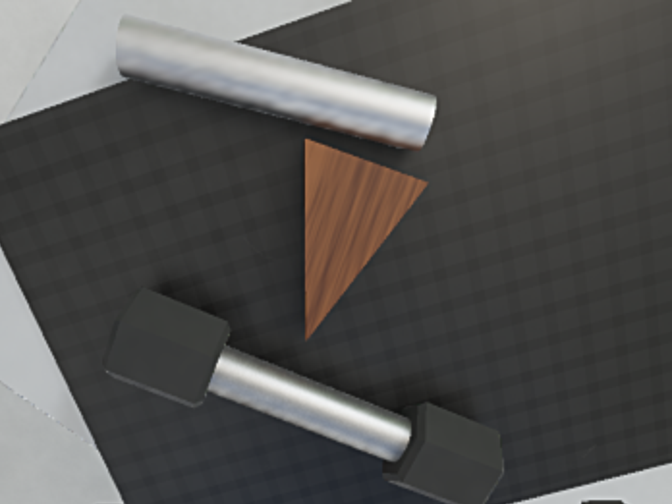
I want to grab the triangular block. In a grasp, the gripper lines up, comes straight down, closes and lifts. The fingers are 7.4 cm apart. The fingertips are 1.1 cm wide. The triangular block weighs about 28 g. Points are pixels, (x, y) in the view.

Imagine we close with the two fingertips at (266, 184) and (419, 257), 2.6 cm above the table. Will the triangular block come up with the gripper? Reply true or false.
false
